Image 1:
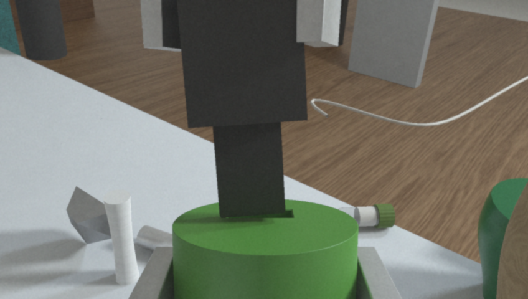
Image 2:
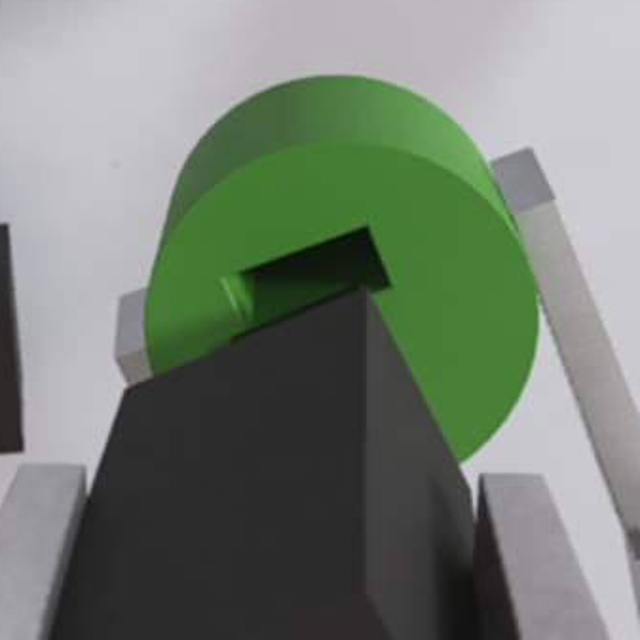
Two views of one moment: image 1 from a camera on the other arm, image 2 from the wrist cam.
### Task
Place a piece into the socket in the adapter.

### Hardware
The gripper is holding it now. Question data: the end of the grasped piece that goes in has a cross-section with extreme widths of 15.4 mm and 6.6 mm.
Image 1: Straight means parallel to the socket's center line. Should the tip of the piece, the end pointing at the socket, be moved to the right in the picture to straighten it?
No
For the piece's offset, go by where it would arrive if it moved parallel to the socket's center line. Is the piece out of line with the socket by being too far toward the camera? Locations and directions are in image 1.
Yes
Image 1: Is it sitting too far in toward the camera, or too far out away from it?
Too far in toward the camera
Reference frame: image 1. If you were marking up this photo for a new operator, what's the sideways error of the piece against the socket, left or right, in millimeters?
Left, 1.8 mm
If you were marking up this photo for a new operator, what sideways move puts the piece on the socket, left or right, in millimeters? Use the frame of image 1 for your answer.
Right, 1.8 mm
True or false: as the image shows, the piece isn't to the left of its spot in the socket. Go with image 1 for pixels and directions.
False
